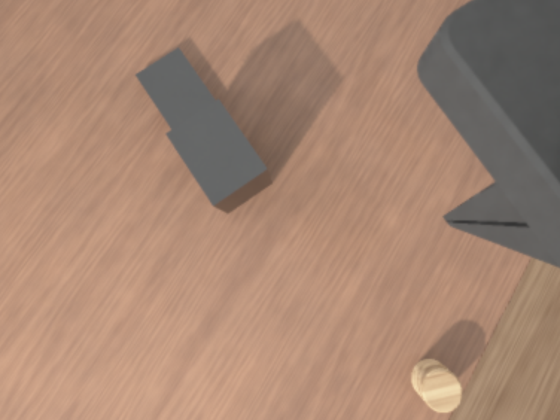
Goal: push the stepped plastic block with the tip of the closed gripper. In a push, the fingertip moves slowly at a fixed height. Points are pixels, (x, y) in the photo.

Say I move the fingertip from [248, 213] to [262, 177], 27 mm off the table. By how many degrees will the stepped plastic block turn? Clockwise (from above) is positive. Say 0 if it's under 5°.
-11

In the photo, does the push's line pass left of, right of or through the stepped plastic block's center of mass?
Right of it

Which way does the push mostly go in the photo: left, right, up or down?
up
